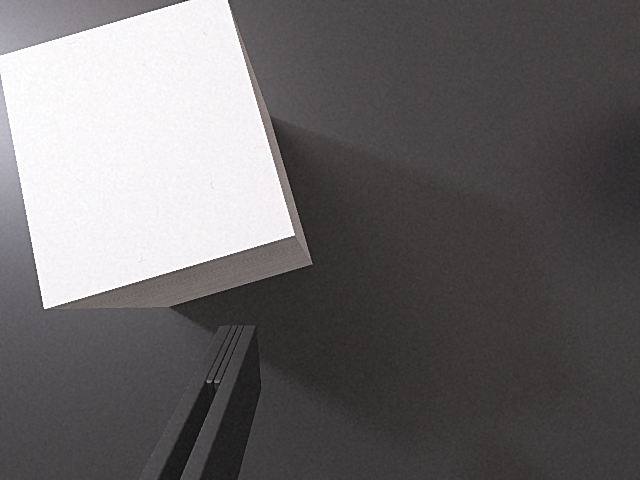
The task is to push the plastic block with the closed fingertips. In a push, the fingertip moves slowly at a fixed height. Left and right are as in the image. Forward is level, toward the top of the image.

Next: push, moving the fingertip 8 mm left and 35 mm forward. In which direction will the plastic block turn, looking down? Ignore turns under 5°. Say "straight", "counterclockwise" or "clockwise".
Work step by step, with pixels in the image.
The push goes from (241, 357) to (215, 218).
In the image, it goes mostly up.
The center of mass is at (190, 183). Projected to the push's height, it's at (165, 163).
The push's line passes right of the center of mass.
Pushing up, right of the center of mass, turns it counterclockwise.
Answer: counterclockwise
